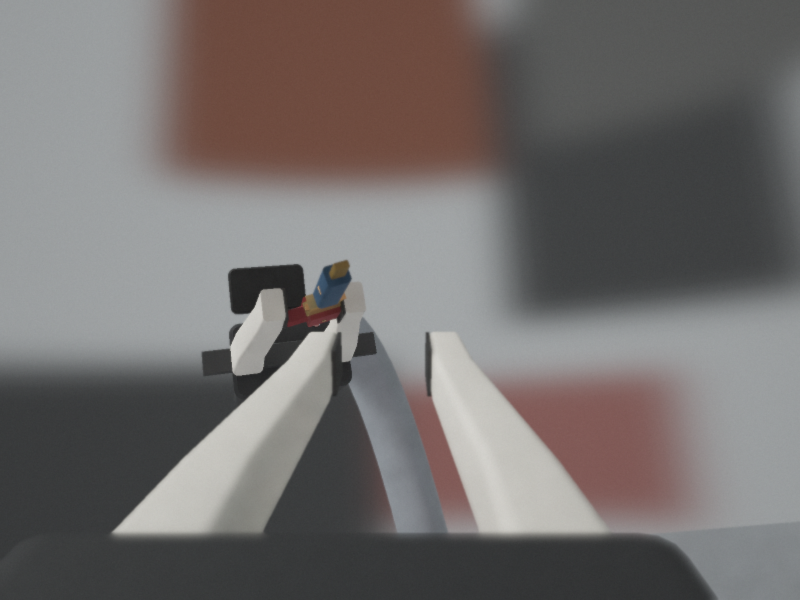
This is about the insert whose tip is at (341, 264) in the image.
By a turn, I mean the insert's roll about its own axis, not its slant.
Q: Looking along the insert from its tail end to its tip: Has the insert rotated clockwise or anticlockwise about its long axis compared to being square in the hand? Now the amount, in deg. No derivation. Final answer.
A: Clockwise, 11°
